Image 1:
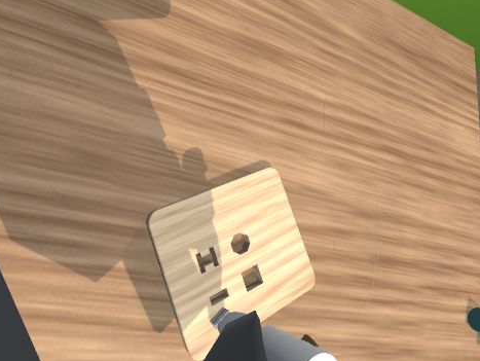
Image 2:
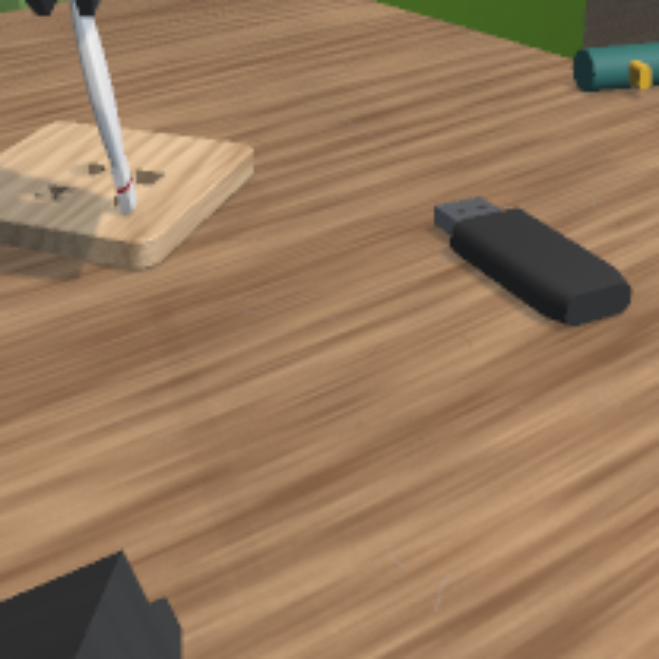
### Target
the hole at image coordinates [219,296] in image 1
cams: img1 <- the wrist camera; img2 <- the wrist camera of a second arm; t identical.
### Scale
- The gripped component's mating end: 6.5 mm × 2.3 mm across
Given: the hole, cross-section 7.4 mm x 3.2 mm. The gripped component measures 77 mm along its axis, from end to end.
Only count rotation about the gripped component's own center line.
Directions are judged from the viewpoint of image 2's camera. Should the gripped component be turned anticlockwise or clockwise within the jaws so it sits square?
Clockwise

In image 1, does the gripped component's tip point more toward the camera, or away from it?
Away
